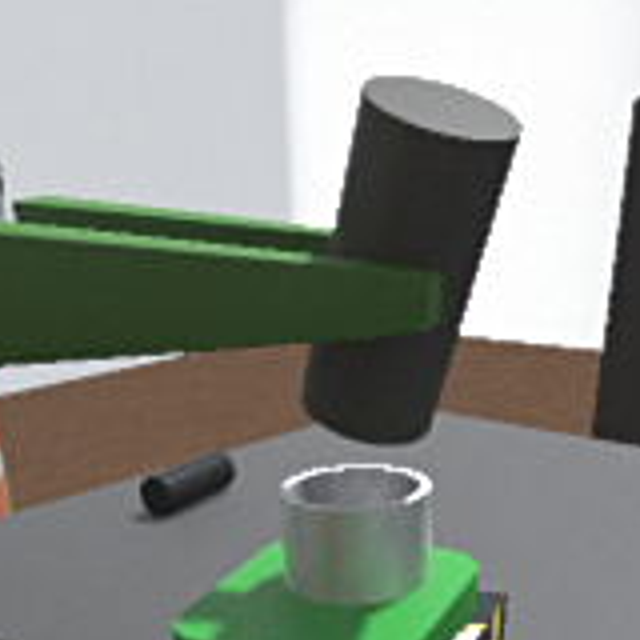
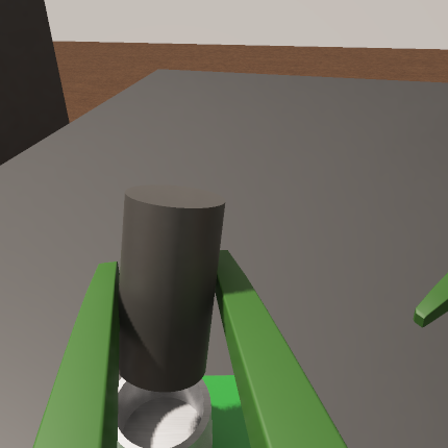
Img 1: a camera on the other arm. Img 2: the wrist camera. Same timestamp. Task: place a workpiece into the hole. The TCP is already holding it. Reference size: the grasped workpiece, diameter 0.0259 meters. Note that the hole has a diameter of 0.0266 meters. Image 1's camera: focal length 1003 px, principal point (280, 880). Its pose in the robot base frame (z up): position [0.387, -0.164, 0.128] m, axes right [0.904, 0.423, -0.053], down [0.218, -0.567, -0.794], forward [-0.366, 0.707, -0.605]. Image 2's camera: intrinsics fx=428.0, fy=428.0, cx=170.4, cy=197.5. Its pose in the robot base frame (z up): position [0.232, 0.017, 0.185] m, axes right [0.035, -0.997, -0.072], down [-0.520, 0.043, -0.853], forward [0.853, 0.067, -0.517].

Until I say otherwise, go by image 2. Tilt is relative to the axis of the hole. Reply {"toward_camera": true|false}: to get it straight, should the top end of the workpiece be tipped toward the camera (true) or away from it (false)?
{"toward_camera": true}

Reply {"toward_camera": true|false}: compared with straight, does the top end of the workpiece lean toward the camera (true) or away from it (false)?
{"toward_camera": false}

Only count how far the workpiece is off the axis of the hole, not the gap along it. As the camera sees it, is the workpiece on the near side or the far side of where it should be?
the far side

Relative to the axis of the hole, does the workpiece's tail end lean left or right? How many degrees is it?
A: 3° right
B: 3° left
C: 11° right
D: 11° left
C

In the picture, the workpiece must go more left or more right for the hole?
More left

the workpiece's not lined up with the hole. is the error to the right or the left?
to the right
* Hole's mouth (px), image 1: (355, 486)
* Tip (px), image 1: (366, 408)
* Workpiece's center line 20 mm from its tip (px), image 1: (394, 299)
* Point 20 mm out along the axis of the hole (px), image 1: (354, 378)
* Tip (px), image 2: (160, 361)
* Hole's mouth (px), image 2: (159, 403)
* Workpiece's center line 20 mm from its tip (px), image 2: (166, 296)
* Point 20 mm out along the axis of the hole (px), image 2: (152, 359)
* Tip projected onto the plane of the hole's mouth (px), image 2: (164, 394)
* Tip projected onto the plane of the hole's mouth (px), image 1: (366, 489)

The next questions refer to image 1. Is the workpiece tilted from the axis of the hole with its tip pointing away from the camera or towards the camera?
Away

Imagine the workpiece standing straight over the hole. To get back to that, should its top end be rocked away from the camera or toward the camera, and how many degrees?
Away from the camera, 15 degrees.
